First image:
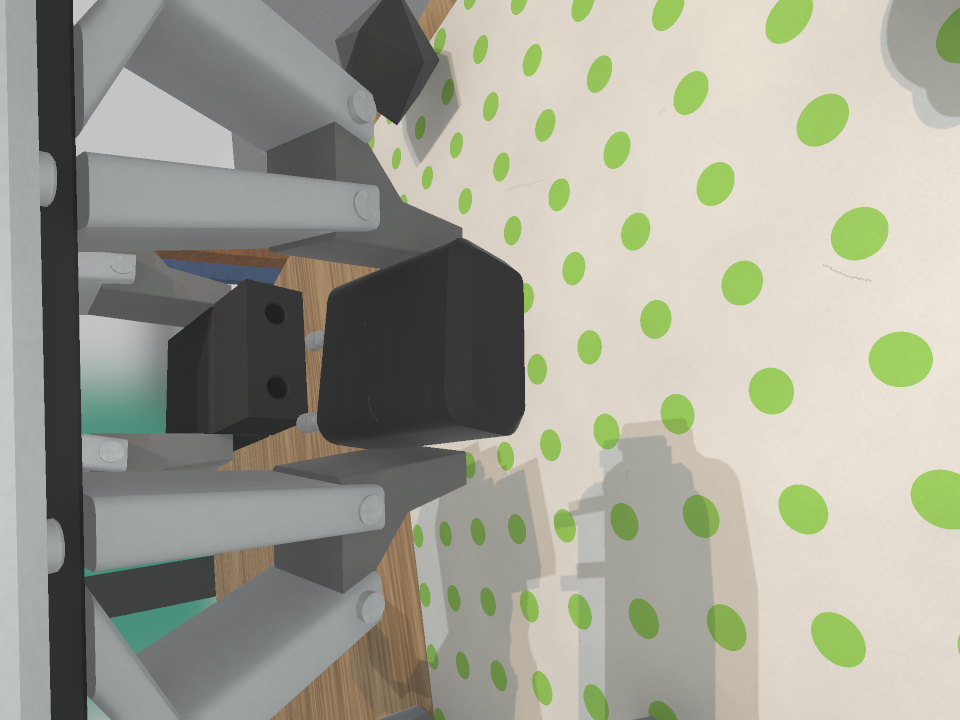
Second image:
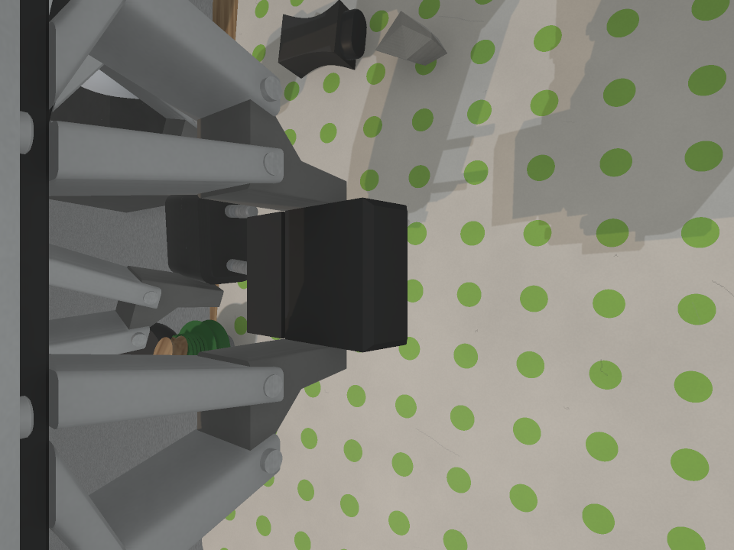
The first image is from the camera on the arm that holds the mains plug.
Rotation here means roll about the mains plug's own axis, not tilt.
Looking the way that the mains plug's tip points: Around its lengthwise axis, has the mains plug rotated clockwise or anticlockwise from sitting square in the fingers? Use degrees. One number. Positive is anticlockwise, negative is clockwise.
-14

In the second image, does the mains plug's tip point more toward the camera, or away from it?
Toward

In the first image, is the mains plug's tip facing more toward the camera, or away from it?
Away

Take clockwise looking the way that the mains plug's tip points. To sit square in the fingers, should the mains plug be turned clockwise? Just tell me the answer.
No

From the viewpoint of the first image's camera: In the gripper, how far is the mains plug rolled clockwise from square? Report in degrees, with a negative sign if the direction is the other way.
14
